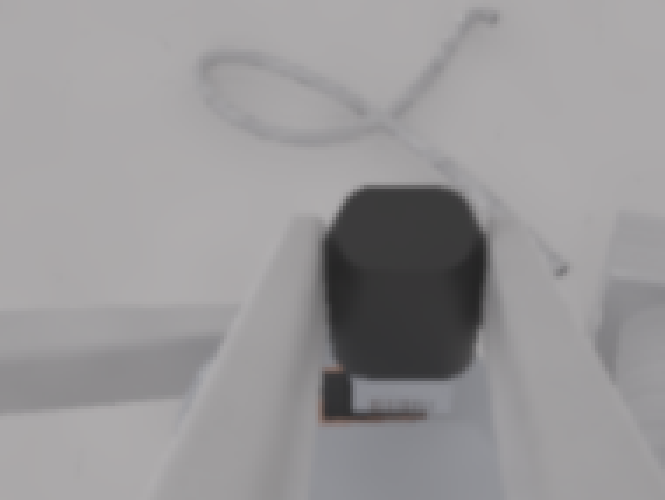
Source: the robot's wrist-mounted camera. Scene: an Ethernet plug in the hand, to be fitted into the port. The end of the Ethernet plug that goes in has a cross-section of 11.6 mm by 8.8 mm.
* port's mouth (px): [370, 393]
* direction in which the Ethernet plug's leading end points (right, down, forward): [0.02, 0.41, 0.91]
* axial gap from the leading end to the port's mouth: 1.1 mm
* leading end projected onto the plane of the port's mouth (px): [402, 391]
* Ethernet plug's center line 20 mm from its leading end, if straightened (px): [414, 293]
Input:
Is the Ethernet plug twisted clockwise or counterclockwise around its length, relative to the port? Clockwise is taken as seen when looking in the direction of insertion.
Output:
clockwise
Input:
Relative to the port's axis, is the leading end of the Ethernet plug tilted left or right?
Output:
right
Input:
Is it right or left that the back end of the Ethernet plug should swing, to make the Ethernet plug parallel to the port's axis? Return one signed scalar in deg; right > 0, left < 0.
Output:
3
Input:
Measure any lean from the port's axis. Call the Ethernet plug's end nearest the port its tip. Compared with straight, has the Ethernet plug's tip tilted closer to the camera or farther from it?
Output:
Farther from the camera.
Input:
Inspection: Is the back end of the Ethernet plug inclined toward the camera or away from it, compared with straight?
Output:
The back end is inclined 8° toward the camera.
